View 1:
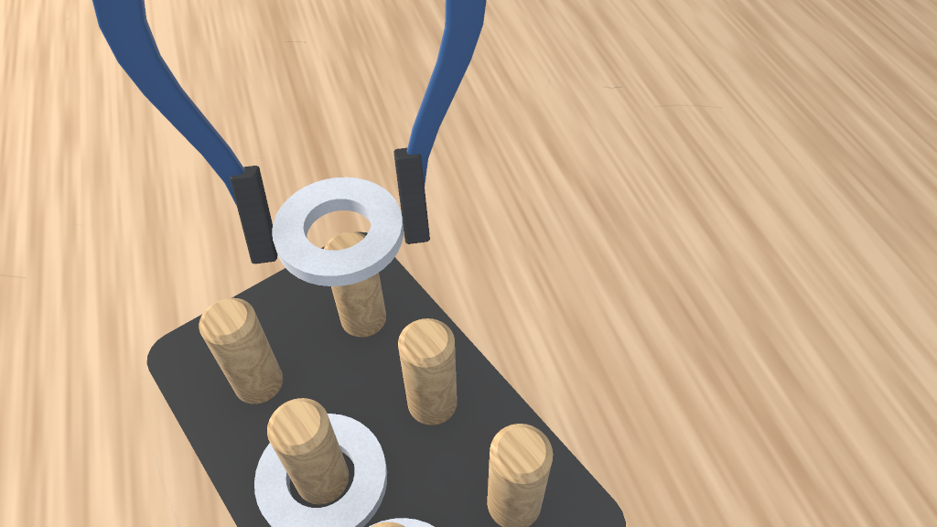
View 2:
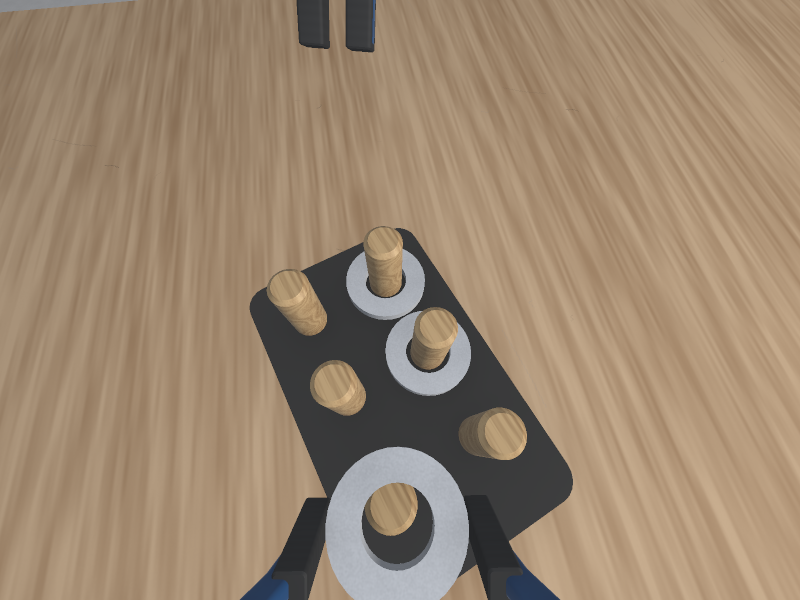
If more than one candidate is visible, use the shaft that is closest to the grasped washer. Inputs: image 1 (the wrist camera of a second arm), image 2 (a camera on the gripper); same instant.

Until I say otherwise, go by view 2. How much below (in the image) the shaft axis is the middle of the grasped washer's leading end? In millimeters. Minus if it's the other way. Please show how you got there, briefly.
Leading end at (397, 520), shaft at (391, 505)
Gap along the axis ≈ 2.6 mm
Pushed straight on, it lands at (397, 518)
Its miss has a component of 13.6 px toward the bottom of the picture
Scale that way ≈ 3.72 px/mm
Offset = 13.6 / 3.72 = 3.7 mm
So: 3.7
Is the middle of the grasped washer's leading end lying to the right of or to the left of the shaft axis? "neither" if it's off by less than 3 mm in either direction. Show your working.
Leading end at (397, 520), shaft at (391, 505)
Gap along the axis ≈ 2.6 mm
Pushed straight on, it lands at (397, 518)
Its miss has a component of 6.4 px to the right
Scale that way ≈ 3.2 px/mm
Offset = 6.4 / 3.2 = 2.0 mm
So: neither
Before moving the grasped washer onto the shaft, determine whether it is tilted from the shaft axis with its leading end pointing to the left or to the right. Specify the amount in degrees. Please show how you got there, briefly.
Leading end at (397, 520)
10 mm back along its center line: (397, 528)
If it were straight, that would be at (397, 528)
The difference has a component of 0.0 px to the right
At about 3.62 px/mm, that's 0.0 / 3.62 = 0.0 mm
Its rear end leans asin(0.0 / 10) = 0° that way
So: 0°
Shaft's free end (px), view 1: (347, 248)
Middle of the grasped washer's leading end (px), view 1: (340, 235)
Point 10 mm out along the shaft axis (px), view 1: (343, 228)
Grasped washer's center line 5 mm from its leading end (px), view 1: (337, 225)
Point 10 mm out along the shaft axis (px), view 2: (390, 511)
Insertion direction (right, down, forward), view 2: [-0.01, 0.38, 0.92]
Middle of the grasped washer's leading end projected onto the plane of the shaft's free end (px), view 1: (341, 240)
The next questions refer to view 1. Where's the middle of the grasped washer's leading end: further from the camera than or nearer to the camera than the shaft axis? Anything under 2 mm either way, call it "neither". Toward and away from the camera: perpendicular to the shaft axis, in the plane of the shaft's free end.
Further
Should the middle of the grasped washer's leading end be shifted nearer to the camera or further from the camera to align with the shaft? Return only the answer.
Nearer
